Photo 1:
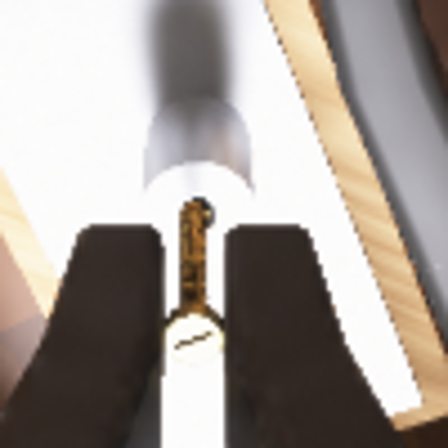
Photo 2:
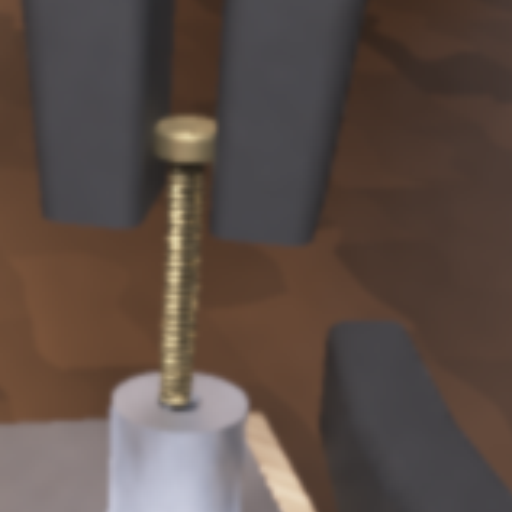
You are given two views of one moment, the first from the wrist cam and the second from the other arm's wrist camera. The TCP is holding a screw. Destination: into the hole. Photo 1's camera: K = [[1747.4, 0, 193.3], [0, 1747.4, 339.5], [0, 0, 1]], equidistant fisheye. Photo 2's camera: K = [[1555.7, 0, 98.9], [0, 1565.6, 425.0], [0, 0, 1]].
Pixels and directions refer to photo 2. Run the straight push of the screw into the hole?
Yes. It's lined up and straight, so slide it straight in.

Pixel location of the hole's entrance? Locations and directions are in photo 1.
(198, 214)

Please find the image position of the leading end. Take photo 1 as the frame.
(193, 213)

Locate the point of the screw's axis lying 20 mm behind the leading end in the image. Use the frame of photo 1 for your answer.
(193, 315)

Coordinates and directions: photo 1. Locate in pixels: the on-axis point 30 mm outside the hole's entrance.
(199, 376)

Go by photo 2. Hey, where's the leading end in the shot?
(175, 397)

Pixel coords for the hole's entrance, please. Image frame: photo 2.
(180, 401)

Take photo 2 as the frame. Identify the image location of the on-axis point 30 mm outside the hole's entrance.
(198, 58)

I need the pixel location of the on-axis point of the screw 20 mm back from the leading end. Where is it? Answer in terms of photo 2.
(186, 177)

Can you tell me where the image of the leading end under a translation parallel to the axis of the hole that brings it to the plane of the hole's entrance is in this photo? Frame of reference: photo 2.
(175, 399)

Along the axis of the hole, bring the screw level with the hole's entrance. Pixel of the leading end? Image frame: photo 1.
(193, 212)
